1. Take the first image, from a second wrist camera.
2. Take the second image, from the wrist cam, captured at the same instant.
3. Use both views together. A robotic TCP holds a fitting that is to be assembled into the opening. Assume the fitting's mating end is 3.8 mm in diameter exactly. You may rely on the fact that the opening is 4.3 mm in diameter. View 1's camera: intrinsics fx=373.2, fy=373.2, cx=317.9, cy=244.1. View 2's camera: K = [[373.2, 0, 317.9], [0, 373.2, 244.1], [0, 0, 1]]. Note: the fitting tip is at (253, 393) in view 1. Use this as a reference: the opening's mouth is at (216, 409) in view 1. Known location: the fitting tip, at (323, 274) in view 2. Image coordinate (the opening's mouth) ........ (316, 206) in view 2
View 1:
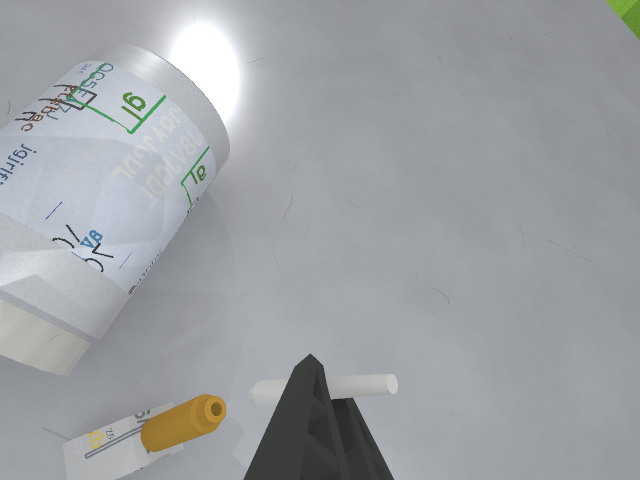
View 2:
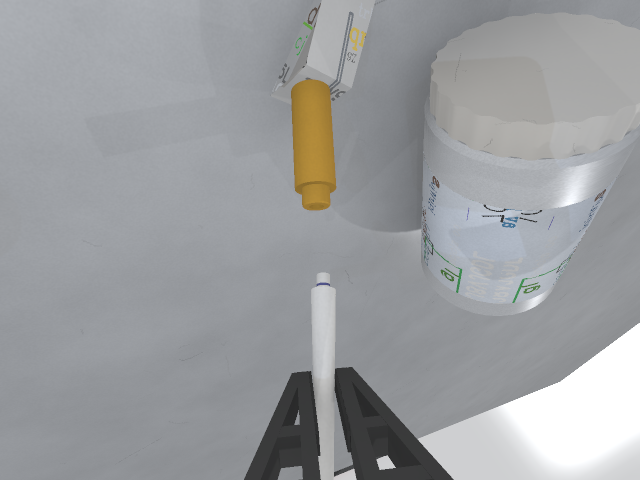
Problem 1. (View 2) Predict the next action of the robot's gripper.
Tilt the fitting's back end 3 degrees right and 13 degrees away from the camera, pivoting on its leading end. Shift the fitting 0.1 cm left and 0.1 cm away from the camera. Then guide it straight in.
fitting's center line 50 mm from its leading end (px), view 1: (391, 383)
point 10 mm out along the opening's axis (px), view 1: (235, 401)
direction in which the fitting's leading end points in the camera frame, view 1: [-0.70, 0.30, 0.65]
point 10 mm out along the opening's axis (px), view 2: (318, 239)
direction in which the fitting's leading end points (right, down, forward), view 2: [0.00, -0.91, 0.42]
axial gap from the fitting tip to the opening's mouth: 2.0 cm
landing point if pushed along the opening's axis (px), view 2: (319, 205)
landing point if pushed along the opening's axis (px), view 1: (213, 409)

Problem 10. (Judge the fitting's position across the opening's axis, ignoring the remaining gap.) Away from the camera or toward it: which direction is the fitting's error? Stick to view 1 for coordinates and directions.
Toward the camera.
